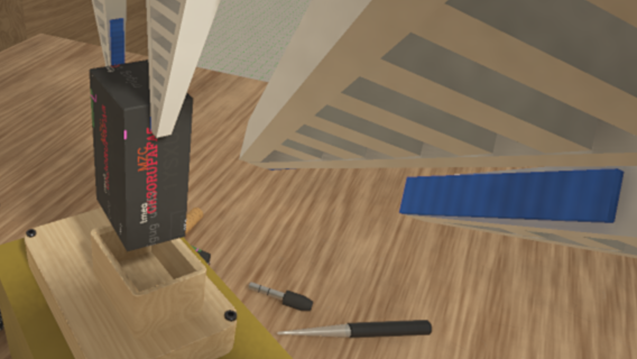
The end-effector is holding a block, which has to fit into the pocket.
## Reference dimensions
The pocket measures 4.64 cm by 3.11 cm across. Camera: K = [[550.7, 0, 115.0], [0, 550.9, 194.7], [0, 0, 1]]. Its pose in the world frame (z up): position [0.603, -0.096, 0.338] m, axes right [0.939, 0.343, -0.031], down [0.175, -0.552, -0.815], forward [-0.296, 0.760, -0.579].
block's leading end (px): (138, 217)
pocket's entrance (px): (145, 249)
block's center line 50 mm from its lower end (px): (138, 125)
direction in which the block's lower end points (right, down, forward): [0.03, 0.82, 0.57]
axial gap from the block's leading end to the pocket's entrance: 19.2 mm
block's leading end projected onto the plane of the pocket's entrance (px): (138, 248)
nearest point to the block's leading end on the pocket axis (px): (145, 218)
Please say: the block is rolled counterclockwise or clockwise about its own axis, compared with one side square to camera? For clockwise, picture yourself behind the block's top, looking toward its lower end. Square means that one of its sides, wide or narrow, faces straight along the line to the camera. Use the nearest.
counterclockwise
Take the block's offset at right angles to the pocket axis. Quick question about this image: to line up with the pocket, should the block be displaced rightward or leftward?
It should be displaced rightward.
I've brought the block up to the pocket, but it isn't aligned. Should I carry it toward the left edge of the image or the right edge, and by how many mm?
The right edge, 3.4 mm
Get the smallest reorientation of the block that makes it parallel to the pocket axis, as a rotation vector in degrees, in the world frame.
[1, 0, 0]
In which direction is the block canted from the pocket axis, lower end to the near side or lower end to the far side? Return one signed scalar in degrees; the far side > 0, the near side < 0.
-1
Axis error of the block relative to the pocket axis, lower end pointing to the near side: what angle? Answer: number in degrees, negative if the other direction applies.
1
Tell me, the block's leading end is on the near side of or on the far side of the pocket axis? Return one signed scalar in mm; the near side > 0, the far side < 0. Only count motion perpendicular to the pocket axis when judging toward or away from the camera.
-0.9
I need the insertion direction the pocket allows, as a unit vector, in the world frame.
[0.00, 0.00, -1.00]
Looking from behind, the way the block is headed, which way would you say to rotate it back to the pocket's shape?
Counterclockwise.
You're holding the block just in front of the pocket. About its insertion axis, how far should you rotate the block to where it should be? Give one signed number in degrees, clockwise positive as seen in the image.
-5°
